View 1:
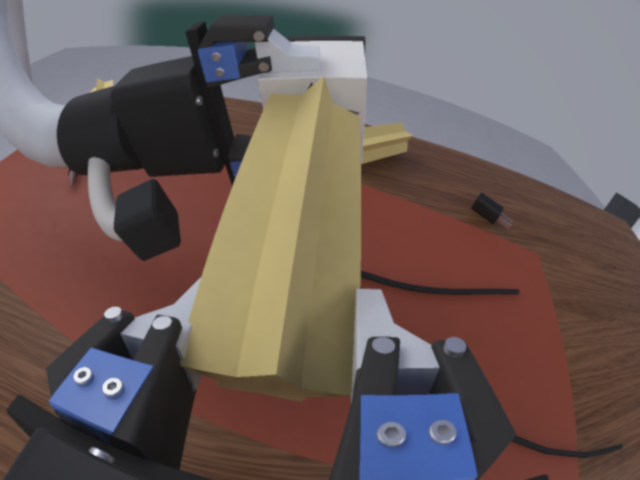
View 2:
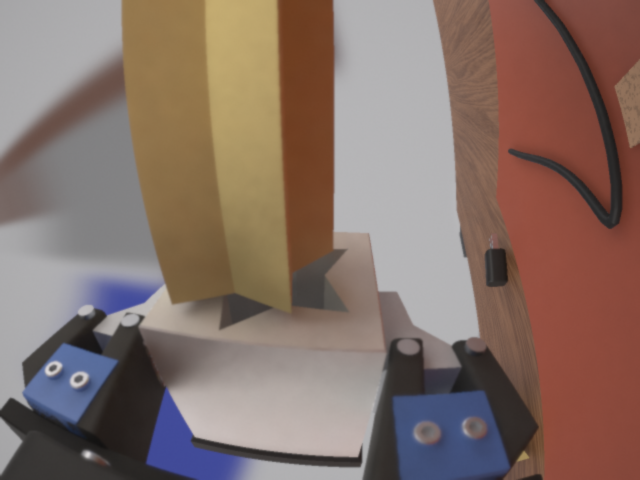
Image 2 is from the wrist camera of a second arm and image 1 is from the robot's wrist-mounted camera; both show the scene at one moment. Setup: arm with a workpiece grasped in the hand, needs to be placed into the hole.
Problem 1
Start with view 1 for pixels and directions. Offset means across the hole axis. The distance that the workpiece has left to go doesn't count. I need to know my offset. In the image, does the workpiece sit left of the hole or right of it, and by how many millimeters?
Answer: Left of it, 1.6 mm
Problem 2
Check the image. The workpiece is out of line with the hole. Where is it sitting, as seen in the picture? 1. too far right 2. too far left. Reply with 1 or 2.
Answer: 2
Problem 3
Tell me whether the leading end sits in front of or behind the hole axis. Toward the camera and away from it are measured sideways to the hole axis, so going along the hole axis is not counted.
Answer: in front
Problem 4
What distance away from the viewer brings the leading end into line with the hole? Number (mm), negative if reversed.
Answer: +6.0
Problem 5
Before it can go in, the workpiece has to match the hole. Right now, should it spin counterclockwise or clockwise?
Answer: counterclockwise
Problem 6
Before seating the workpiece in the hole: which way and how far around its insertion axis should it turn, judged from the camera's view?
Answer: counterclockwise 17°
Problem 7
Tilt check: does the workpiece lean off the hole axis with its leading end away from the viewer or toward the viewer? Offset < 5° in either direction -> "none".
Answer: none
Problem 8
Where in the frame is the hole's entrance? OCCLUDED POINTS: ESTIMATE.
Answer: (314, 123)
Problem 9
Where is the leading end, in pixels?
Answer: (312, 116)
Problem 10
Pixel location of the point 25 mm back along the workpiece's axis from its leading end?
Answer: (305, 148)
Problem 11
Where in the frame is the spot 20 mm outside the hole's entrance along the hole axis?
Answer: (310, 149)
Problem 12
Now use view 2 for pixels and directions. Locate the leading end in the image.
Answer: (247, 262)
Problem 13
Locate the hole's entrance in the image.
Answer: (273, 272)
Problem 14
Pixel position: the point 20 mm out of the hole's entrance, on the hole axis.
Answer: (268, 196)
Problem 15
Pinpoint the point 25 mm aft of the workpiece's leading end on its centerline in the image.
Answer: (236, 163)
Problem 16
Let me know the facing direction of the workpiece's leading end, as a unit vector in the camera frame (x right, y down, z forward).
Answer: [0.02, 0.89, 0.45]
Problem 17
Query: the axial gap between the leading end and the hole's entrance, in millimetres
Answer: 2.6
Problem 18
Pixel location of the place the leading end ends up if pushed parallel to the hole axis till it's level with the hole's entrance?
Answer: (249, 271)
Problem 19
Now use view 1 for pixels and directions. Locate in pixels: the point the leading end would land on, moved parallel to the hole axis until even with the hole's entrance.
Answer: (312, 113)
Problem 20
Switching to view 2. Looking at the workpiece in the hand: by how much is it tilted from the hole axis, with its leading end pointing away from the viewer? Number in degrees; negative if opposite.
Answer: 0
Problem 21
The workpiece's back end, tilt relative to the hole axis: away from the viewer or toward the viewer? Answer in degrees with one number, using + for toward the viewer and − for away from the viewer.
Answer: 0
